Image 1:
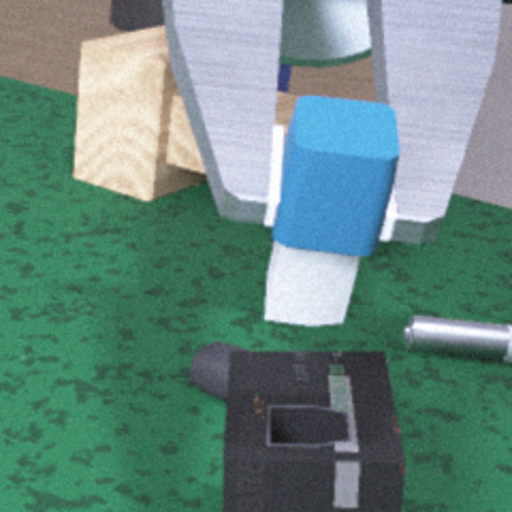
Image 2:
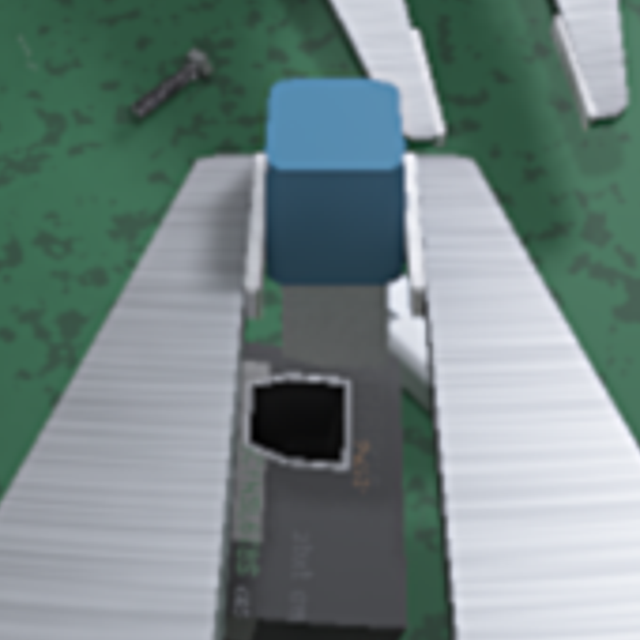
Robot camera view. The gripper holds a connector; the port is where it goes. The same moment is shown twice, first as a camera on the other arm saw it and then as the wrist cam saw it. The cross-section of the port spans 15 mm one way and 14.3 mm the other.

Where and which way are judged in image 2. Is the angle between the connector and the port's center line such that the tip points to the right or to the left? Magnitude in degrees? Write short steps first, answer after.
Tip at [335, 332]
30 mm back along its center line: [335, 154]
If it were straight, that would be at [376, 188]
The difference has a component of 48.8 px to the left
At about 8.29 px/mm, that's 48.8 / 8.29 = 5.9 mm
Its tail end leans asin(5.9 / 30) = 11° that way, so its tip points to the right
Answer: 11° right
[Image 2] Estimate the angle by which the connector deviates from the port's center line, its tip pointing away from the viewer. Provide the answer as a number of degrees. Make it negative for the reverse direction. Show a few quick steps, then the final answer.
If it were straight, the connector would be seen about 37° from end-on
It's seen about 47° from end-on
Its tail end leans 47 - 37 = 10° away from the viewer, so its tip points toward the viewer
Answer: -10
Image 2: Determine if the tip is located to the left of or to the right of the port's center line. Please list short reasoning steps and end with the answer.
Tip at [335, 332], port at [297, 419]
Gap along the axis ≈ 24.8 mm
Pushed straight in, it lands at [308, 426]
Its miss has a component of 12.2 px to the right
Scale that way ≈ 6.79 px/mm
Offset = 12.2 / 6.79 = 1.8 mm
Answer: Right
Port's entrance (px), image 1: [308, 425]
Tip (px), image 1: [303, 302]
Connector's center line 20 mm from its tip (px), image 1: [327, 205]
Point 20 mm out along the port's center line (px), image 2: [318, 344]
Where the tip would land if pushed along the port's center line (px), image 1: [299, 423]
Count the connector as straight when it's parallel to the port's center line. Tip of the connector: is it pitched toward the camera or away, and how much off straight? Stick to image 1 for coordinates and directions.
Away, 11°
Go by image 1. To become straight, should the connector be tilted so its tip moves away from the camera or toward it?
It should be tilted so its tip moves toward the camera.
